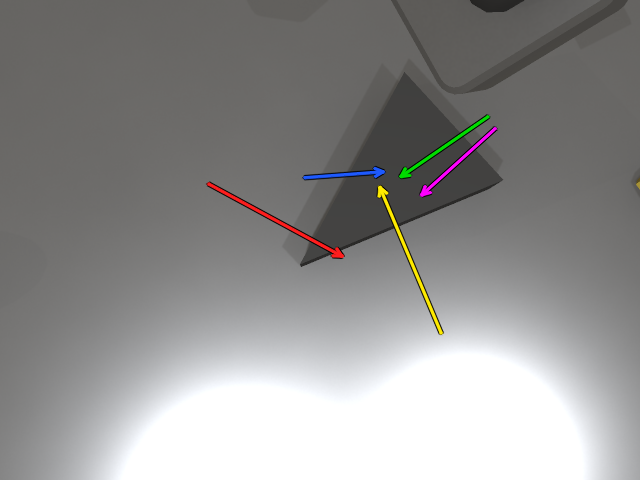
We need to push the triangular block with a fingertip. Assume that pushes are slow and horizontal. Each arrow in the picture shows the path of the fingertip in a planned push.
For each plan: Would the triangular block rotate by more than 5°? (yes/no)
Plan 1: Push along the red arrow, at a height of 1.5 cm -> yes
